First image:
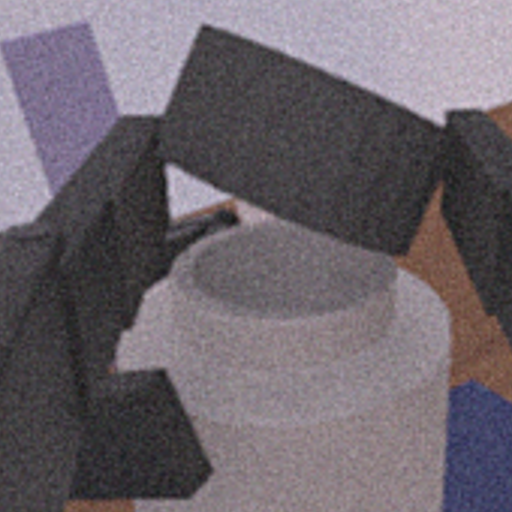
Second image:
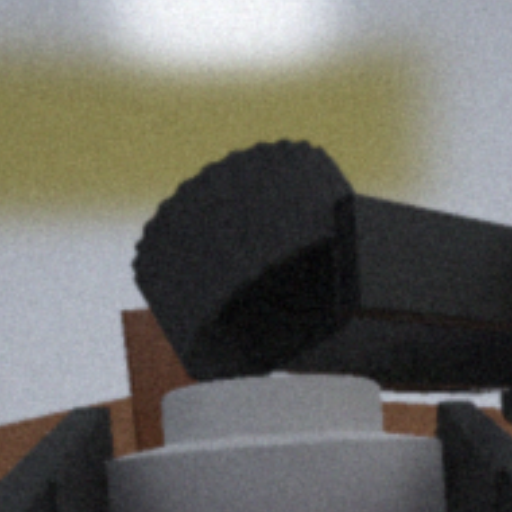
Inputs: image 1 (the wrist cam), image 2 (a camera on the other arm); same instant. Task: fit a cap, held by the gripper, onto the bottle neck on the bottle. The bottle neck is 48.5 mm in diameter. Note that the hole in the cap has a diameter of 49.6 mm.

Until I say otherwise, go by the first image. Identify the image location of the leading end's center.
(280, 199)
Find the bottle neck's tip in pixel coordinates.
(284, 263)
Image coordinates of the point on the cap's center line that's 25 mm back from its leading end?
(330, 84)
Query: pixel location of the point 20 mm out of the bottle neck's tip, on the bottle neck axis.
(281, 176)
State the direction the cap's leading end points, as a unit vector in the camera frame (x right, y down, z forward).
[-0.40, 0.92, 0.04]
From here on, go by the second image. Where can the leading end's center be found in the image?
(292, 316)
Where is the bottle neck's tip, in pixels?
(272, 392)
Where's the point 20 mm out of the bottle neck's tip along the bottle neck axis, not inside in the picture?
(266, 303)
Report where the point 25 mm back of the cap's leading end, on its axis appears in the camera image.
(240, 233)
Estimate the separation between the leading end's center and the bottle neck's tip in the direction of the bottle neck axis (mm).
17.6 mm
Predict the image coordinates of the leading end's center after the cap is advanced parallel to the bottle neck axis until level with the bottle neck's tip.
(297, 392)
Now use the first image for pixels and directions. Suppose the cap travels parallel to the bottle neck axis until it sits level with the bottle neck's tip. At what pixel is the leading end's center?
(283, 277)
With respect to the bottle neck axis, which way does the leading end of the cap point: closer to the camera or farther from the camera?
closer
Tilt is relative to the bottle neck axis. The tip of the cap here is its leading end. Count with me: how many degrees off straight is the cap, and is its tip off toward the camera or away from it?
16 degrees, toward the camera.
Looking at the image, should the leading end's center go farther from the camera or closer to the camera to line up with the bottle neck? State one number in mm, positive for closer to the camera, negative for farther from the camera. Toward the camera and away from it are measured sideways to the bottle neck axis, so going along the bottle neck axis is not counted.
-6.6
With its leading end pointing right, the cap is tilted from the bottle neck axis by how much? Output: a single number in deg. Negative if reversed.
-25
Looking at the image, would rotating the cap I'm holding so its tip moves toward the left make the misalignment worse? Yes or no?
Yes
